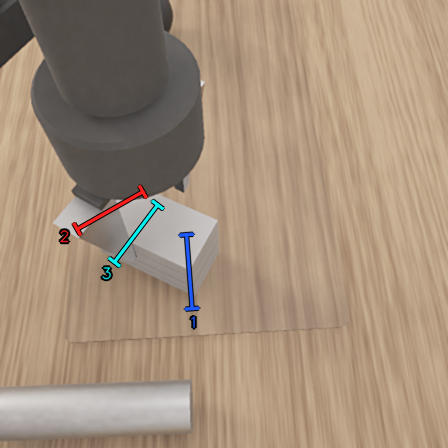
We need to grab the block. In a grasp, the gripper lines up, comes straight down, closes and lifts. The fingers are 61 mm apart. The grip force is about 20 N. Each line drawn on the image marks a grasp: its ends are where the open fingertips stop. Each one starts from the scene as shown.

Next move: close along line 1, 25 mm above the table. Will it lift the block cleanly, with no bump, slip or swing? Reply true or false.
false

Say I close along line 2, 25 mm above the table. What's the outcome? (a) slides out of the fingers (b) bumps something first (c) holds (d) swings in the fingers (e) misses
a
